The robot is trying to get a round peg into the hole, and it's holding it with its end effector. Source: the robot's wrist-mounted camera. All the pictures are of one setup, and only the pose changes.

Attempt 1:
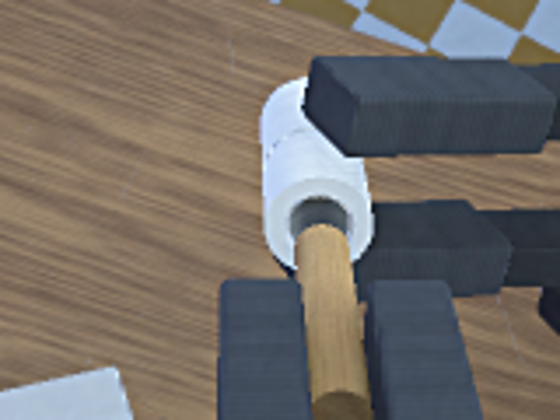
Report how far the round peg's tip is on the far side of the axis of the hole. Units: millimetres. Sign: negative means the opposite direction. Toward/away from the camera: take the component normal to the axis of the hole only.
0.0
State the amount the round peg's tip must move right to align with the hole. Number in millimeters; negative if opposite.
0.0
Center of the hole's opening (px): (318, 226)
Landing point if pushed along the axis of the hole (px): (318, 226)

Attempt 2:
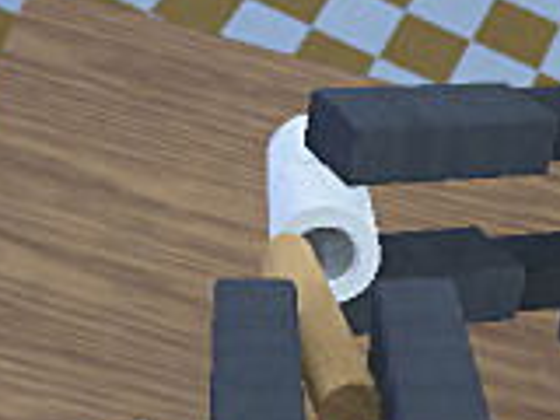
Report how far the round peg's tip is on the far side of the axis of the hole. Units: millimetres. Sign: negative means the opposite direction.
-3.1
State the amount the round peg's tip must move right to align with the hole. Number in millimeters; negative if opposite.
5.8
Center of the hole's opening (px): (325, 256)
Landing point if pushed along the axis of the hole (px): (284, 241)

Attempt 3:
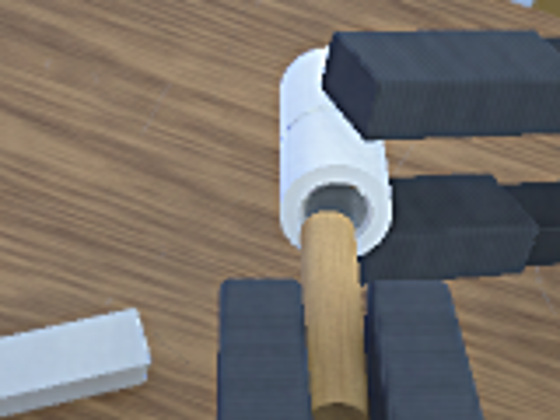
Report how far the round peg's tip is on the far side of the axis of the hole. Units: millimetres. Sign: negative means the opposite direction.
1.8
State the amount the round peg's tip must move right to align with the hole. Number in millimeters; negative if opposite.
1.3
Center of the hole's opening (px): (335, 213)
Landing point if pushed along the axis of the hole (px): (327, 224)

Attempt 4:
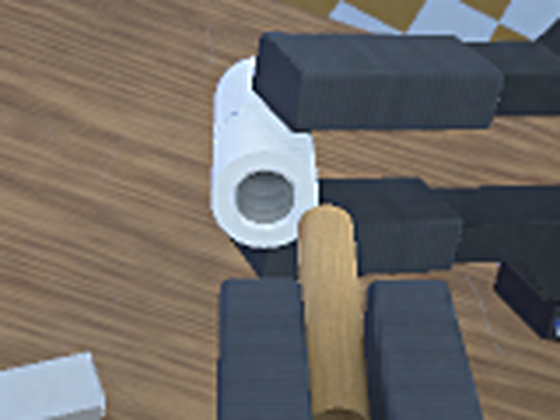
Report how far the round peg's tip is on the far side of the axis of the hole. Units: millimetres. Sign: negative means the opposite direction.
-0.1
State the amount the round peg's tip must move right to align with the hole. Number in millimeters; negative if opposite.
-8.4
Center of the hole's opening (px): (265, 200)
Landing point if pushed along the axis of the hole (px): (321, 195)

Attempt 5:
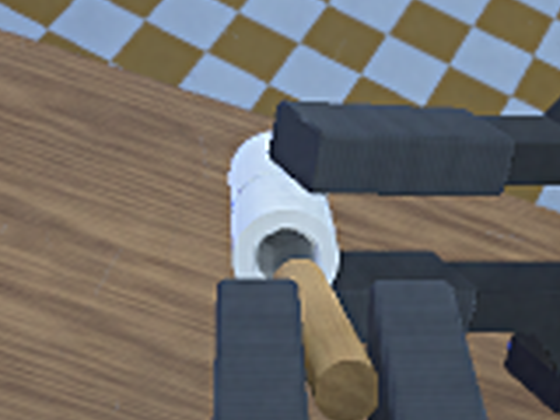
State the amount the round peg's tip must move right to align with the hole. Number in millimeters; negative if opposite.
-1.4
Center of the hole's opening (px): (285, 259)
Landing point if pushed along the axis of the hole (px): (295, 258)

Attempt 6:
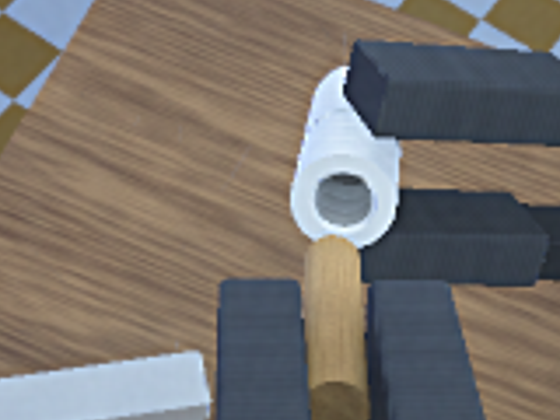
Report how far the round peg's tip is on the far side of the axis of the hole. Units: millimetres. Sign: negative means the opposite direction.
2.2
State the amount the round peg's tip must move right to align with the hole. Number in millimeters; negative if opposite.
0.3
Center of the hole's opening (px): (343, 202)
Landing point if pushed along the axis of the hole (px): (339, 214)
